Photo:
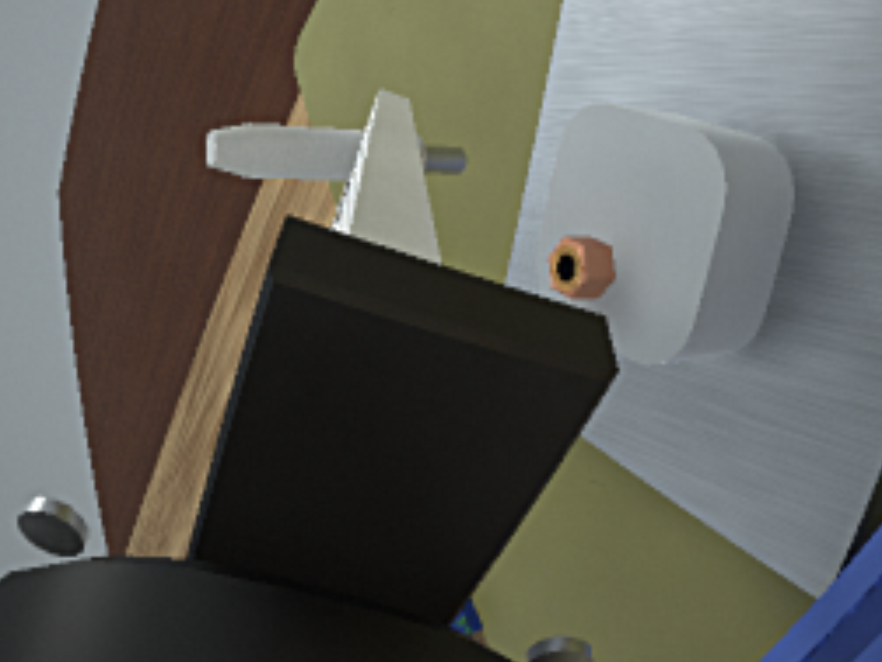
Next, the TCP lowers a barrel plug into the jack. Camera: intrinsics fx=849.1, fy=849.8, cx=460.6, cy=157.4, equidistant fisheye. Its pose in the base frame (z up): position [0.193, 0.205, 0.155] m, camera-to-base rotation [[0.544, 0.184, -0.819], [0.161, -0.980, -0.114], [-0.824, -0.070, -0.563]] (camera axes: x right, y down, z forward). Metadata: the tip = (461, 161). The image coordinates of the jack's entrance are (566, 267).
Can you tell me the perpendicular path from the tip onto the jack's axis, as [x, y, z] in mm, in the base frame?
[15.7, -17.3, 0.0]
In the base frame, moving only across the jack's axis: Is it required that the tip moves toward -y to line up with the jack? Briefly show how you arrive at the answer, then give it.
Move toward the bottom of the picture ≈ 20.3 mm, along [0.21, -0.98, 0.00]
Move away from the viewer ≈ -11.7 mm, along [-0.98, -0.21, 0.00]
y: 20.3 × -0.98 + -11.7 × -0.21 = -17.4 mm
So: Yes
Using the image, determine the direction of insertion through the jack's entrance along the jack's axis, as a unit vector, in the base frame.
[0.00, 0.00, -1.00]
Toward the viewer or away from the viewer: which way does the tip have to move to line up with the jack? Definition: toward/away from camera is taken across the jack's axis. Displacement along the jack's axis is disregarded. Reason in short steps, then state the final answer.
Tip at (461, 161), jack at (566, 267)
Gap along the axis ≈ 18.1 mm
Pushed straight in, it lands at (533, 166)
Its miss has a component of 37.2 px away from the viewer
Scale that way ≈ 3.19 px/mm
Offset = 37.2 / 3.19 = 11.7 mm
So: Toward
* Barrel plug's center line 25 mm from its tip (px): (347, 155)
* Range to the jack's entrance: 16.9 cm
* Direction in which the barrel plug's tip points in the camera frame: [0.83, 0.04, 0.55]
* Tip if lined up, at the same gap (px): (493, 268)
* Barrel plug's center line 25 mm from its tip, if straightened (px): (348, 151)
